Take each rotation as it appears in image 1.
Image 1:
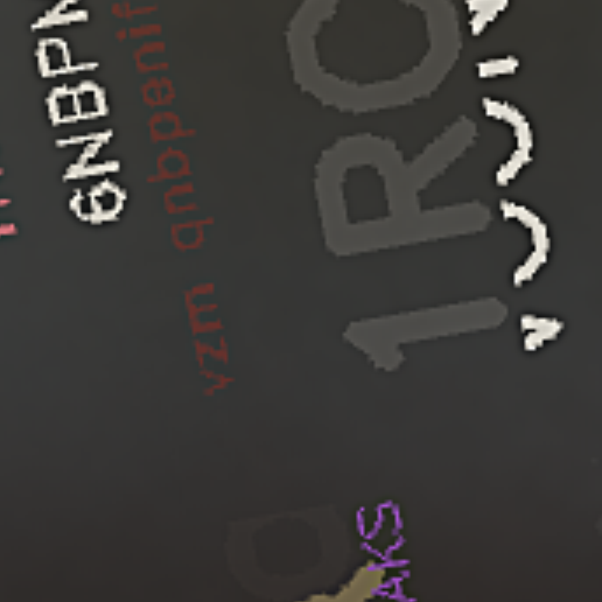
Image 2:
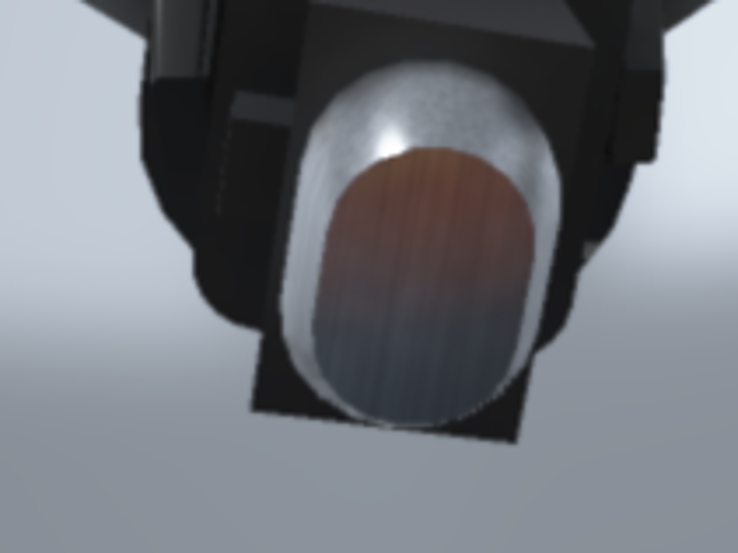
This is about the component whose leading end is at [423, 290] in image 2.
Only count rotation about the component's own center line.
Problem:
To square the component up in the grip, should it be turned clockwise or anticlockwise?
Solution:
Clockwise

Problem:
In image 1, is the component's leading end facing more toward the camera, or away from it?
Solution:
Away

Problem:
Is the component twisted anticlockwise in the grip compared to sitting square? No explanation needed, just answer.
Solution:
Yes

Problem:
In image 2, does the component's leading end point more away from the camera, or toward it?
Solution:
Toward
